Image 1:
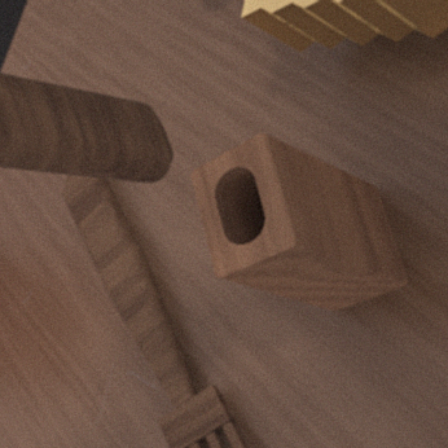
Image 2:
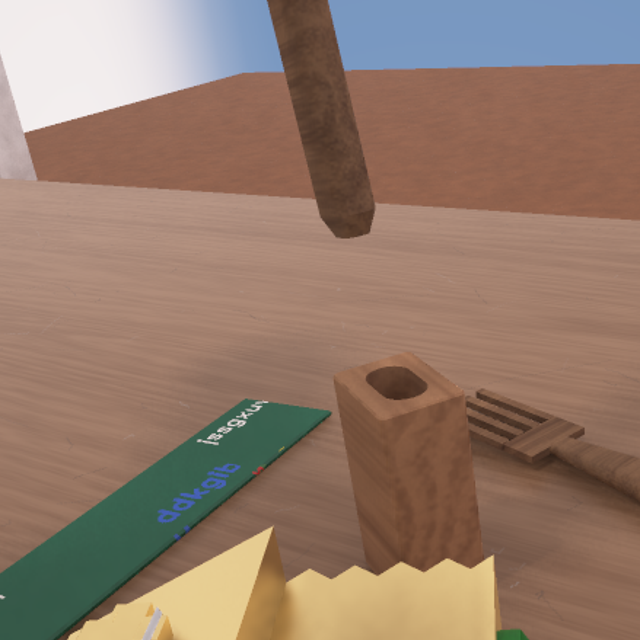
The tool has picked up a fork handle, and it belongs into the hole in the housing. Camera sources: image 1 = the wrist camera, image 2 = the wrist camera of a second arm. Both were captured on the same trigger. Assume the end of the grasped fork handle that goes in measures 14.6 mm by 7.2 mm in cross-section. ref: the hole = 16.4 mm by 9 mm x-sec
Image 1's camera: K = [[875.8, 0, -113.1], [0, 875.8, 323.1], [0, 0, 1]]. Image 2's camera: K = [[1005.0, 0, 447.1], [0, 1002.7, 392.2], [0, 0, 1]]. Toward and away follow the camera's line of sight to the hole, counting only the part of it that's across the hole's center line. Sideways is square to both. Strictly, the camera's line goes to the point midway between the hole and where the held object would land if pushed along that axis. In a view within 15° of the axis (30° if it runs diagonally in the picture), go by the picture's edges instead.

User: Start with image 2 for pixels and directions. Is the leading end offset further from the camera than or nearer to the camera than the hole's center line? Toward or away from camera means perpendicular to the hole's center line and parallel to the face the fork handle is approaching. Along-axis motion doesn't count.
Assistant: nearer
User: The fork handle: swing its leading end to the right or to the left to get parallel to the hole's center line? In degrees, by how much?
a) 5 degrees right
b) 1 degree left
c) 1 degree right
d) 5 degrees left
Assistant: d
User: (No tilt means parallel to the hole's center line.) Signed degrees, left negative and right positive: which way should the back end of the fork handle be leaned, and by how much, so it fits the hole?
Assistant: +5°
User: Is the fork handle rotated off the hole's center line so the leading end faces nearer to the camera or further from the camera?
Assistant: nearer
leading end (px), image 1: (158, 144)
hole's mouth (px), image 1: (239, 205)
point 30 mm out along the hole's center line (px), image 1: (141, 168)
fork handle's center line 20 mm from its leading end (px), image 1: (86, 133)
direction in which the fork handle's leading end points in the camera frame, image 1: [0.77, -0.04, 0.64]
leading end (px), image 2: (352, 235)
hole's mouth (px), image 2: (396, 382)
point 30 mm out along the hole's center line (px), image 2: (373, 230)
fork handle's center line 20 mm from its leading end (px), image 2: (325, 118)
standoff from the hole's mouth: 30.8 mm
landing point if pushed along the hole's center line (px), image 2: (378, 393)
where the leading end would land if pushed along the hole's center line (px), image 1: (258, 185)
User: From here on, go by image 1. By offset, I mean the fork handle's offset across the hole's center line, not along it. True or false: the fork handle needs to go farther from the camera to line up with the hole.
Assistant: True
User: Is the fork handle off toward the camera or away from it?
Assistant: toward
